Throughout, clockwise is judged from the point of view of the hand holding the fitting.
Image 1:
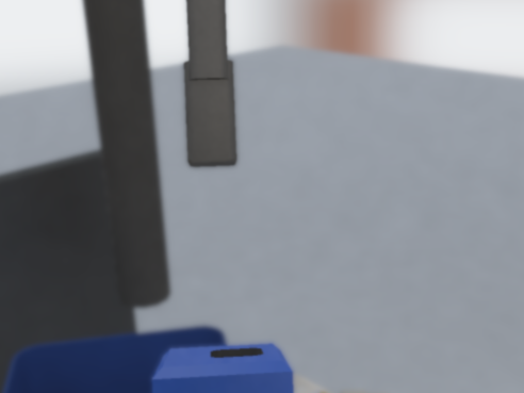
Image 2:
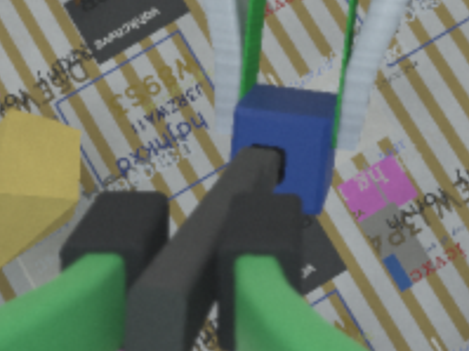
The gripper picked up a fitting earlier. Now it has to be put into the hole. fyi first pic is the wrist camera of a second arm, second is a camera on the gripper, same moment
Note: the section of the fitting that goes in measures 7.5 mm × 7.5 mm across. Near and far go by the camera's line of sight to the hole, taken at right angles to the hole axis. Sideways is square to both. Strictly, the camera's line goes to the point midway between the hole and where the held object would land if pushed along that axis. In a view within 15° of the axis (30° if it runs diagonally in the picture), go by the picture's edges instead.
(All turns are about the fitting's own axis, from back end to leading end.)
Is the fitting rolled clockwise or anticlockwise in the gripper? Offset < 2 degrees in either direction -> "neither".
clockwise
